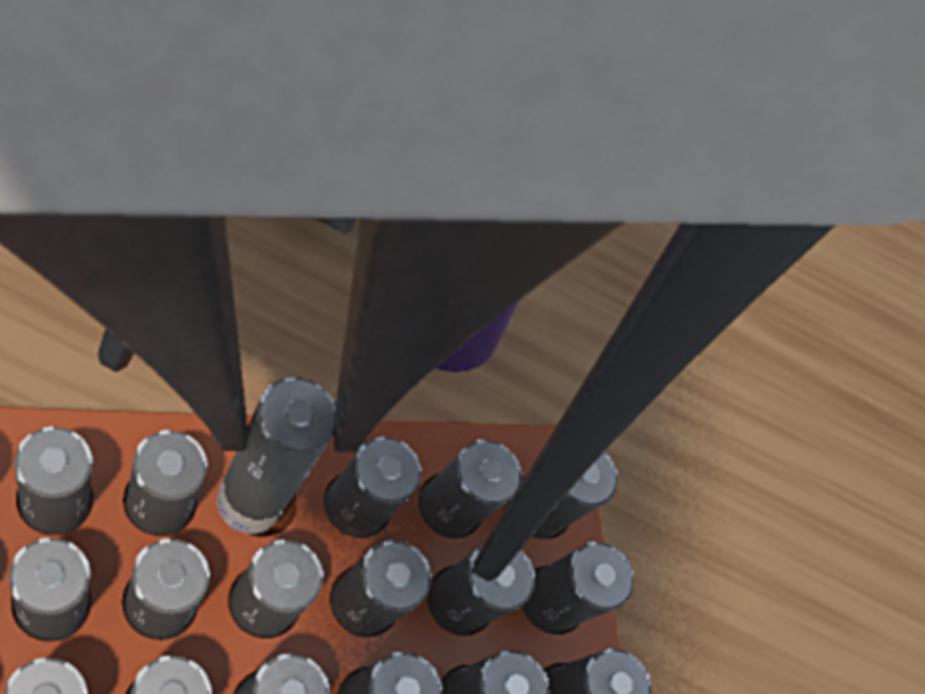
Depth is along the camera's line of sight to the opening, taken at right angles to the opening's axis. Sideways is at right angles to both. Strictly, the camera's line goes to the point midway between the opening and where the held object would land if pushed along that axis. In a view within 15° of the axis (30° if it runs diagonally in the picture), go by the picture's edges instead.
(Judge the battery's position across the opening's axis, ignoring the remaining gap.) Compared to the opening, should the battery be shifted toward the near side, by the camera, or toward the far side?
Toward the far side, 2.3 mm.
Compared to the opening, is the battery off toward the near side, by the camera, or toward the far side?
Toward the near side, 2.3 mm.
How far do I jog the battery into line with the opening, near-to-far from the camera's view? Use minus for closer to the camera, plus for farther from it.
+2.3 mm
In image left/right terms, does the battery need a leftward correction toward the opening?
No
